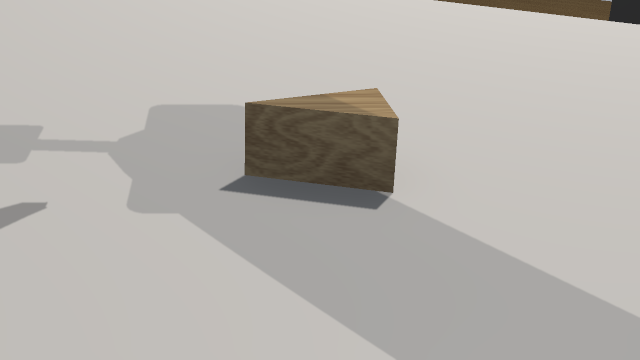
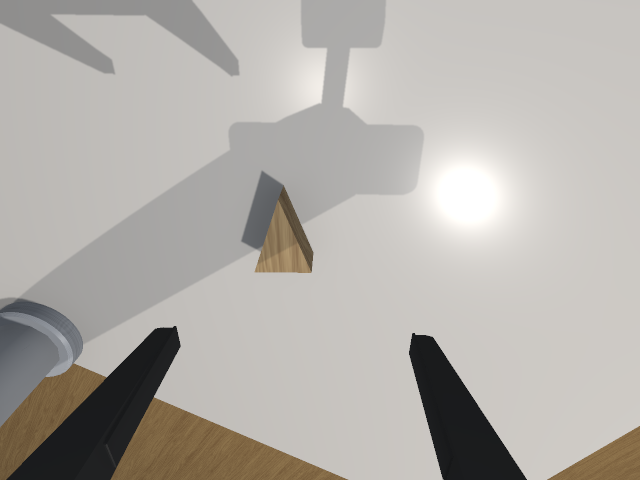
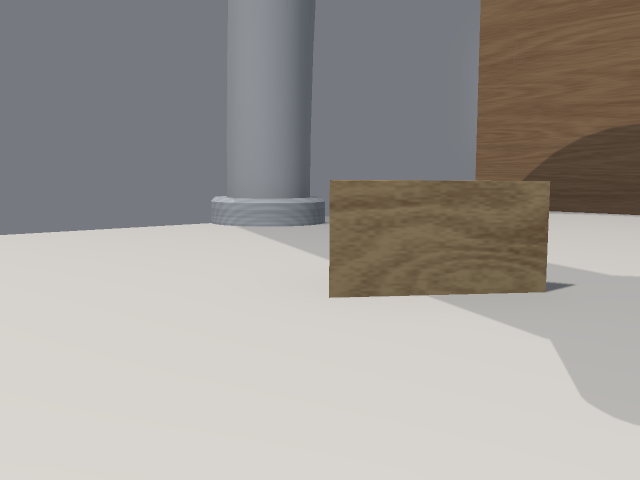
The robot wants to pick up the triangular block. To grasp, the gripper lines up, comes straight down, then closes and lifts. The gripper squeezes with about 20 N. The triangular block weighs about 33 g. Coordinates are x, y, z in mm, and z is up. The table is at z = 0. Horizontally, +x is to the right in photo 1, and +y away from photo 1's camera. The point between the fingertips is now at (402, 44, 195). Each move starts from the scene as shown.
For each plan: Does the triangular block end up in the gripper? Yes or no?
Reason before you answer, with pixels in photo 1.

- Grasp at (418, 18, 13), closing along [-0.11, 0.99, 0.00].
Open fingertips: (246, 123) and (253, 180)
Their height above the table: 13 mm
Way in: clear.
The fingers overlap it by 22 mm from their tips.
Width at the pads: 4 mm
Once gripped, the pads press on it about 20° from head-on.
Weight: about 33 g
Center of mass: (338, 138), 40 mm horizontally from the middle of where it's gripped
The pads can hold that.
Answer: Yes

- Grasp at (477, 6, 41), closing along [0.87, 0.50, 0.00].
Open fingertips: (307, 113) and (455, 93)
Their height above the table: 41 mm
Way in: clear.
Between the pads: nothing. They close 6 mm short of it.
Answer: No
